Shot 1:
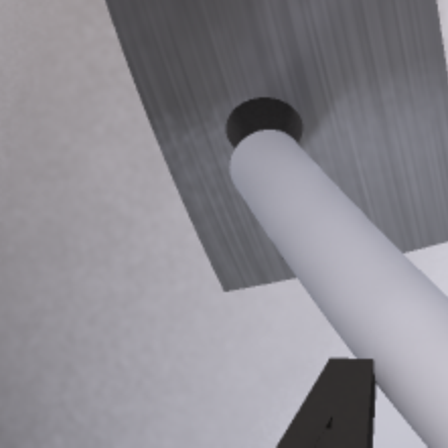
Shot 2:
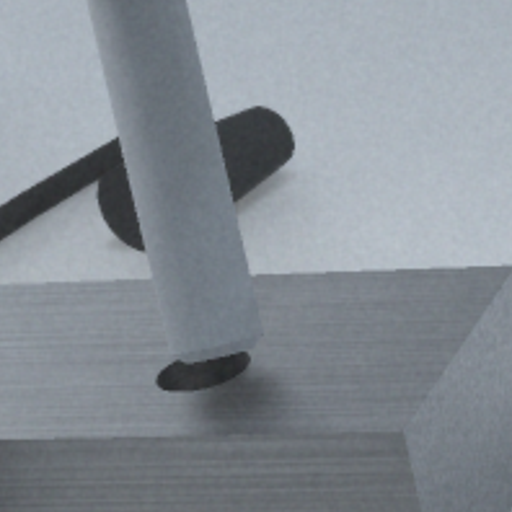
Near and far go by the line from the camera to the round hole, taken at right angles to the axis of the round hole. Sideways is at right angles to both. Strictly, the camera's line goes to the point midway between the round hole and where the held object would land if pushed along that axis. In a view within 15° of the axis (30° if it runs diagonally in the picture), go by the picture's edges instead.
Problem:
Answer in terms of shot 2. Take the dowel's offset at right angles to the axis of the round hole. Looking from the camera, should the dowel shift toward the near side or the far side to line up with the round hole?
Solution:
Far side
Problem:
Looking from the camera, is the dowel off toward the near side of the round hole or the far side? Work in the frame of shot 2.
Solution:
Near side
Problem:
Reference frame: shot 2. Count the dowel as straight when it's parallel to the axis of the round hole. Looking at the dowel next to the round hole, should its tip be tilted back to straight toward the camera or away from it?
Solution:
Its tip should be tilted back away from the camera.
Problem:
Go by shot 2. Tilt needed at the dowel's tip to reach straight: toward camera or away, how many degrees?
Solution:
Away, 20°
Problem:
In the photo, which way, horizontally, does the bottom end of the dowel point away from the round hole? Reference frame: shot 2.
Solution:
Left
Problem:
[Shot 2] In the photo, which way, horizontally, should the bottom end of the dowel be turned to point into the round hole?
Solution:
Right
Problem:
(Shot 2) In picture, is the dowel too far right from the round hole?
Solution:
Yes
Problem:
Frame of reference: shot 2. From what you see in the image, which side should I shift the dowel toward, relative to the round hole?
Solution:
The left
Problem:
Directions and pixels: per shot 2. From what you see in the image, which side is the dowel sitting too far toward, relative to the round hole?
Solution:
The right
